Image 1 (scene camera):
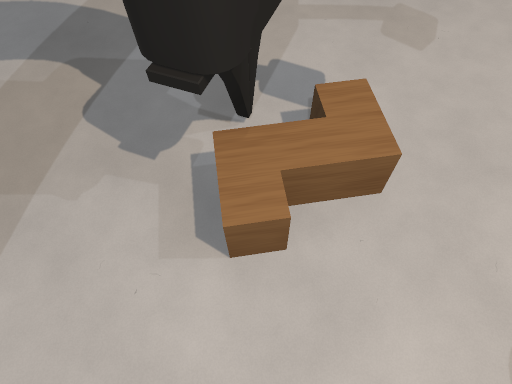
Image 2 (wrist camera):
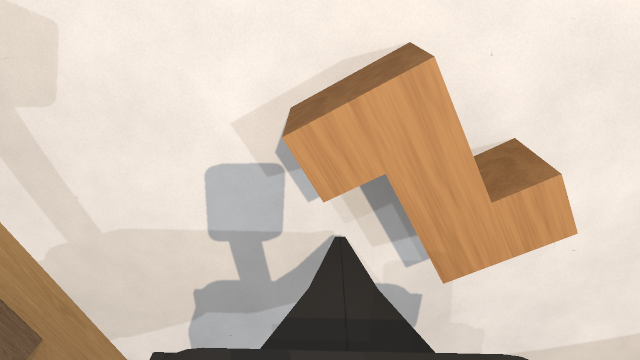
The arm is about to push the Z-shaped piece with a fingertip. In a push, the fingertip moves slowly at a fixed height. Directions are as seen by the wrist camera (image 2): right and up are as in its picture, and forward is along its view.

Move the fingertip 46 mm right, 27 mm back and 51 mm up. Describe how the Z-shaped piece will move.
It slides, and turns counterclockwise by about 45° (seen from above).
